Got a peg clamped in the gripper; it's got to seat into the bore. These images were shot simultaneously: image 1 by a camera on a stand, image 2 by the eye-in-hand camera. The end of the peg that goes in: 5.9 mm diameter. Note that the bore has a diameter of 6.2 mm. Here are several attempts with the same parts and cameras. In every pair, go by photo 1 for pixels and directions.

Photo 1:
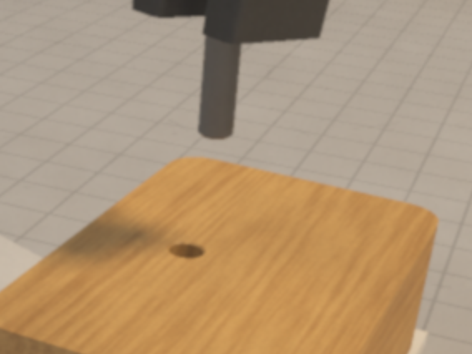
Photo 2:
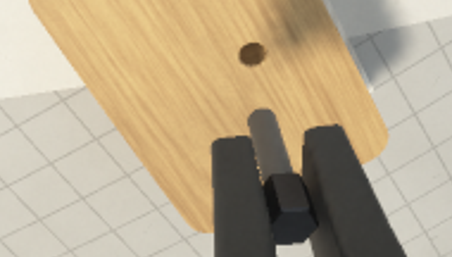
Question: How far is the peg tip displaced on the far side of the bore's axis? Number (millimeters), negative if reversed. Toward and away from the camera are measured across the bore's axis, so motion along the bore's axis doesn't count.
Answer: 0.7
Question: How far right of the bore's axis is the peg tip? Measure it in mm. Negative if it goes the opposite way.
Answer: 2.8
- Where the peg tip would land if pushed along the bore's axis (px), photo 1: (202, 249)
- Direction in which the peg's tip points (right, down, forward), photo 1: [-0.02, 0.87, 0.50]

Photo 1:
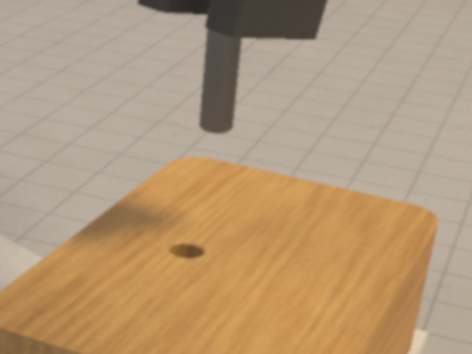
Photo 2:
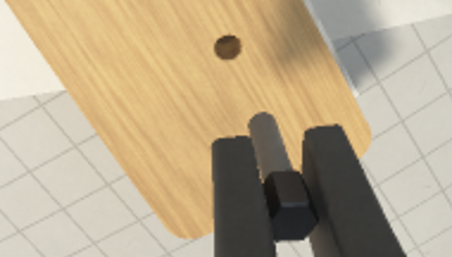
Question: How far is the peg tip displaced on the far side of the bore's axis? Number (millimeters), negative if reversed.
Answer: 8.6
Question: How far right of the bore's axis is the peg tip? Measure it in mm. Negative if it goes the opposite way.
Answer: 2.8
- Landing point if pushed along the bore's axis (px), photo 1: (204, 231)
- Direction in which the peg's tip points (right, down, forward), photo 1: [-0.03, 0.87, 0.50]

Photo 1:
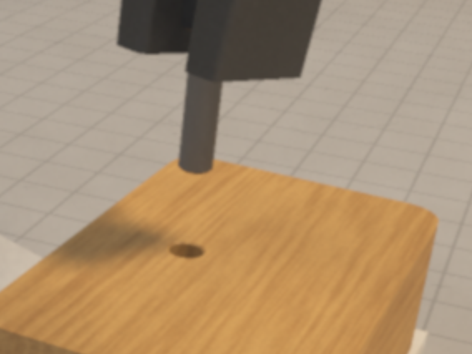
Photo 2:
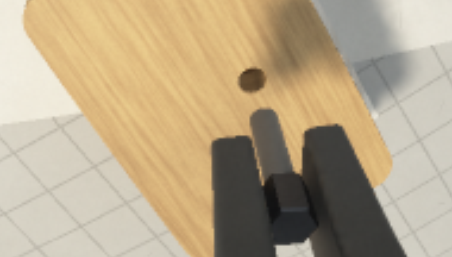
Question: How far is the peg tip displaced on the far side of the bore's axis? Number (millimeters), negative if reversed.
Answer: 0.1
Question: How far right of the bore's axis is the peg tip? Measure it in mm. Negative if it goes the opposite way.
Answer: 0.1
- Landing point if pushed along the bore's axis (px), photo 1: (186, 249)
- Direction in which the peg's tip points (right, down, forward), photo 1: [-0.05, 0.87, 0.48]

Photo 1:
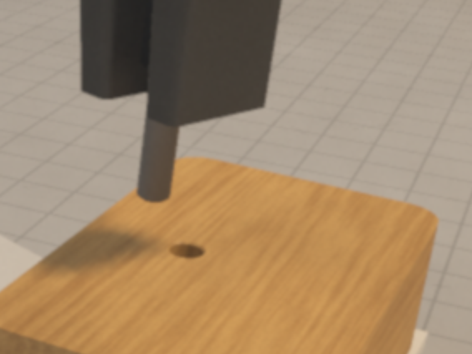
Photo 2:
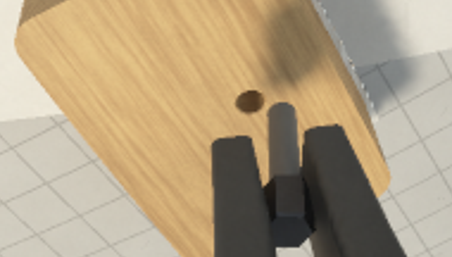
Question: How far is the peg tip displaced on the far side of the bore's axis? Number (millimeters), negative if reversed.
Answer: 1.0
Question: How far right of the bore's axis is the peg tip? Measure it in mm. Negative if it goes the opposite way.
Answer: -6.6
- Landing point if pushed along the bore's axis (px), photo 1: (149, 243)
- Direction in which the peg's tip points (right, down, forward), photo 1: [-0.08, 0.81, 0.58]
